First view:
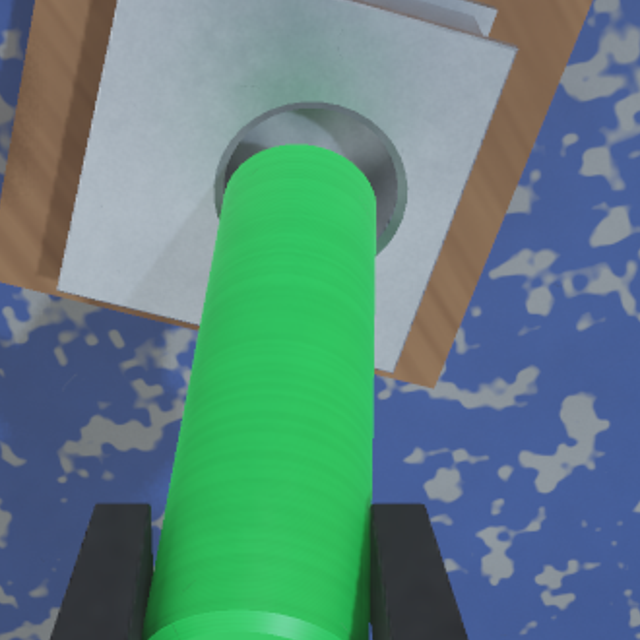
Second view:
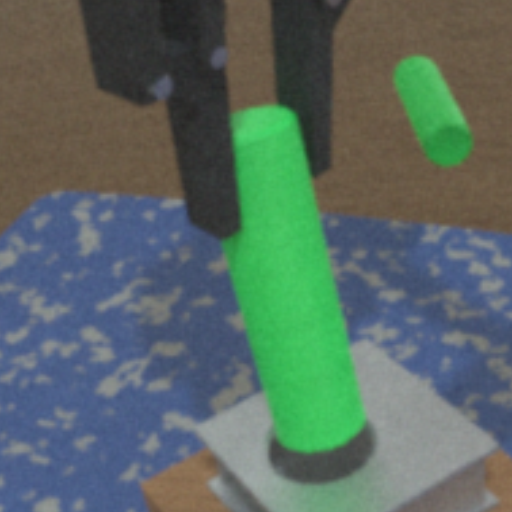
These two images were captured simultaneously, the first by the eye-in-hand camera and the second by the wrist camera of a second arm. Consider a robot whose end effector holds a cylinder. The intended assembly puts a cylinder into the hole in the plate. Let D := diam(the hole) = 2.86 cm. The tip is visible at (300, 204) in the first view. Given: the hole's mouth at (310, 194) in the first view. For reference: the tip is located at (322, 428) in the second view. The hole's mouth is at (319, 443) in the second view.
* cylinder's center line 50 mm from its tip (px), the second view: (278, 262)
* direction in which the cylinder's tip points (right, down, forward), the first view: [0.06, -0.65, 0.76]
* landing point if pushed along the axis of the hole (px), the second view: (323, 439)
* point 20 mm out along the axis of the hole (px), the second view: (310, 387)

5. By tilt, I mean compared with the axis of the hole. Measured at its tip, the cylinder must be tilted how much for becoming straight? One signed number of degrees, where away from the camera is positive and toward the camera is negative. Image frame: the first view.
+11°

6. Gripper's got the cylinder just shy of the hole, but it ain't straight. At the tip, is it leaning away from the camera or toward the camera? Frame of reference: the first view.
Toward
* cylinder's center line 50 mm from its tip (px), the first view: (277, 431)

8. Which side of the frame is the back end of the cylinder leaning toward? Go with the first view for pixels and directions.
Left

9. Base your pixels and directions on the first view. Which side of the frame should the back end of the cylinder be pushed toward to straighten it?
Right
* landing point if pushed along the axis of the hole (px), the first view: (300, 193)

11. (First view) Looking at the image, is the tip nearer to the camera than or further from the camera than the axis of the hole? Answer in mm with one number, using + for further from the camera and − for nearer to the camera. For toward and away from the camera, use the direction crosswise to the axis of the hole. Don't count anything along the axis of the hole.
-0.2
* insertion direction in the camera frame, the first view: [0.01, -0.49, 0.87]
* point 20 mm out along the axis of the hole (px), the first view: (311, 249)
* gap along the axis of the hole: 4.2 mm
